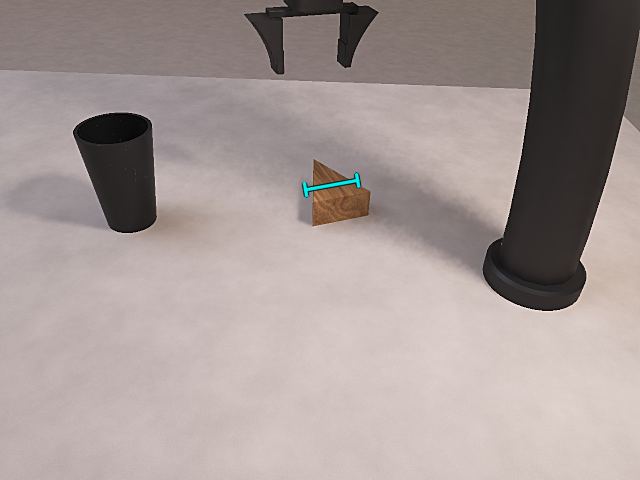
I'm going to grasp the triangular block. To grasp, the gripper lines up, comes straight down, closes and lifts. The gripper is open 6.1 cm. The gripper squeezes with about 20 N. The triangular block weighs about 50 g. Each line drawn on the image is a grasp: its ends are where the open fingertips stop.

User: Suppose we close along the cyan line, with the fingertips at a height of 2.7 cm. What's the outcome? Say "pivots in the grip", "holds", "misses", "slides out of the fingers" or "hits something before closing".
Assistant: holds
